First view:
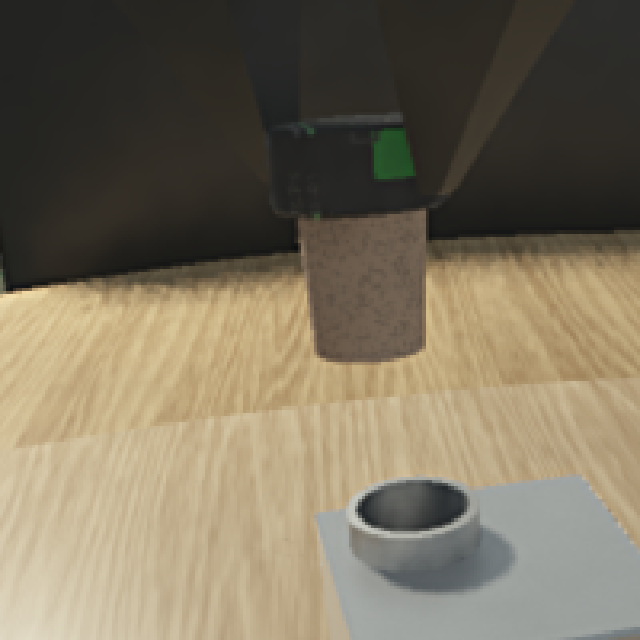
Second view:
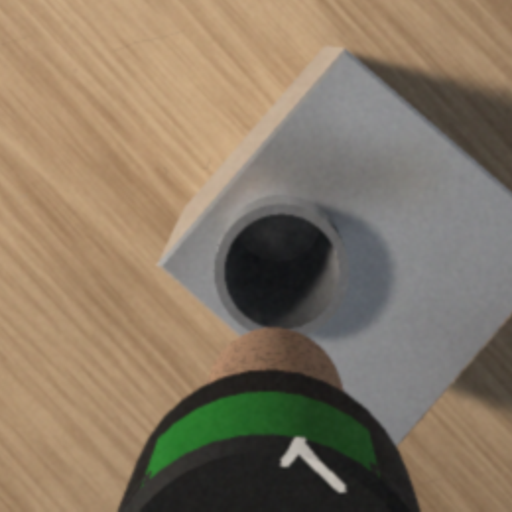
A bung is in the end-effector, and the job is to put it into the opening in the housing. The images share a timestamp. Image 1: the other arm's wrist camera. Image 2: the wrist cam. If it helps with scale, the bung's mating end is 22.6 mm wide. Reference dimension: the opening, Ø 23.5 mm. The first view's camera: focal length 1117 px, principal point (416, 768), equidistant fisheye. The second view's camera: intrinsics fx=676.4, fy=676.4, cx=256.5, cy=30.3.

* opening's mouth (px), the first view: (412, 505)
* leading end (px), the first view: (369, 348)
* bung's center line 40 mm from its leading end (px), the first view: (356, 138)
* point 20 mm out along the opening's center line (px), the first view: (405, 416)
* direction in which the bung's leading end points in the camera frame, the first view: [0.05, 0.80, 0.60]
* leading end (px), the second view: (274, 398)
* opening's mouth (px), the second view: (281, 271)
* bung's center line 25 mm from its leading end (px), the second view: (271, 500)
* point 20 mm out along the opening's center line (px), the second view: (284, 311)
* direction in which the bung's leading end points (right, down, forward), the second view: [0.04, 0.08, 1.00]
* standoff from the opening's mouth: 36.3 mm
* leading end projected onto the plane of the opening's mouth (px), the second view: (272, 304)
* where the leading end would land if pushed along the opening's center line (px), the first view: (385, 516)
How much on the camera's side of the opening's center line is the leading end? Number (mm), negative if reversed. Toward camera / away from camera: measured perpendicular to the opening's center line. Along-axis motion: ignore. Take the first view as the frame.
+3.8
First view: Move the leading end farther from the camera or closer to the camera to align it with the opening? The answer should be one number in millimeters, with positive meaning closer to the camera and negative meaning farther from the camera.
-3.8
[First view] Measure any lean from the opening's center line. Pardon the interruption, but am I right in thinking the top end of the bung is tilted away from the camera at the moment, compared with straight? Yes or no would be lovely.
Yes
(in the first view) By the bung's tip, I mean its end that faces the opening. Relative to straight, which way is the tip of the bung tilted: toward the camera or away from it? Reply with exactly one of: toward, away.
toward
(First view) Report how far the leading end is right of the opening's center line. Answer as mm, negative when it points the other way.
-5.8
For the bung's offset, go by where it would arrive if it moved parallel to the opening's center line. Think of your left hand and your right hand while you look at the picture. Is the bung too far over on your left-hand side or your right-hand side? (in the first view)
It's too far over on the left-hand side.
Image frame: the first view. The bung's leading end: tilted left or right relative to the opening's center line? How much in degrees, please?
left, 1°
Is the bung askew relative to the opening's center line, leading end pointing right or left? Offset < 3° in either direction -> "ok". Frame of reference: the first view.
ok
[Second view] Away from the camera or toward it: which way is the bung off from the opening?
away
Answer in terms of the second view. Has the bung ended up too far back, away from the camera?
Yes
